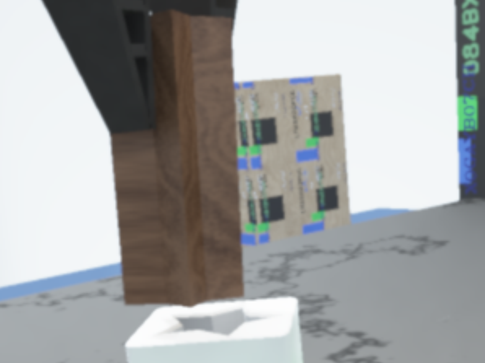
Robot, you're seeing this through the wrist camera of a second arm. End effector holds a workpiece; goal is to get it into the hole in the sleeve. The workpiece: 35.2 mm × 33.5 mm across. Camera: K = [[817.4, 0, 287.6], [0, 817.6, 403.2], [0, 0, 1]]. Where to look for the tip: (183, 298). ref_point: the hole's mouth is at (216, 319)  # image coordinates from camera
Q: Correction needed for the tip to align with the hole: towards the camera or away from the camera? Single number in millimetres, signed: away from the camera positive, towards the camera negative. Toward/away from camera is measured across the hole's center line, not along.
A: -2.3
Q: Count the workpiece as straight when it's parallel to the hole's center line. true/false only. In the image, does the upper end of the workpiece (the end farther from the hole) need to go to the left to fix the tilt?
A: true
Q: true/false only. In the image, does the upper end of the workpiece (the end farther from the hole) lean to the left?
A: false
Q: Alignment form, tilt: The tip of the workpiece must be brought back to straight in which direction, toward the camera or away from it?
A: The tip must be brought back 2.2° away from the camera.
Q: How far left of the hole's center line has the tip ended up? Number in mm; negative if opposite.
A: 9.0
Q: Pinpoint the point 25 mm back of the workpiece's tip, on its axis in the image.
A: (177, 212)
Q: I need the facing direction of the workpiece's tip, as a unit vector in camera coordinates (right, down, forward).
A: [0.03, 0.95, 0.30]
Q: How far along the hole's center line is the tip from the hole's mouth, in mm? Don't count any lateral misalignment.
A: 7.4 mm
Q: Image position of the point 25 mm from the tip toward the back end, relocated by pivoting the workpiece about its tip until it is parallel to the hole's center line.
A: (171, 213)
